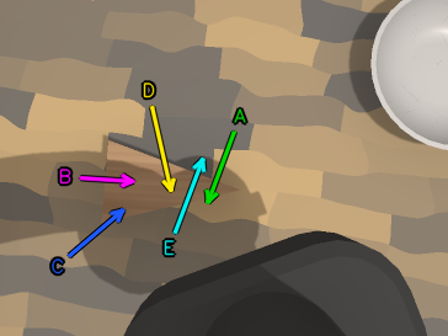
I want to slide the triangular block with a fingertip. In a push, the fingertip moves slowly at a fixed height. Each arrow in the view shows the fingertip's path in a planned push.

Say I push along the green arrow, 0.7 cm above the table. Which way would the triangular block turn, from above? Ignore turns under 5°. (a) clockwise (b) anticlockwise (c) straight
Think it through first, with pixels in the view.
The push goes from (234, 132) to (208, 201).
In the view, it goes mostly down.
The center of mass is at (152, 183).
The push's line passes right of the center of mass.
Pushing down, right of the center of mass, turns it clockwise.
Answer: a
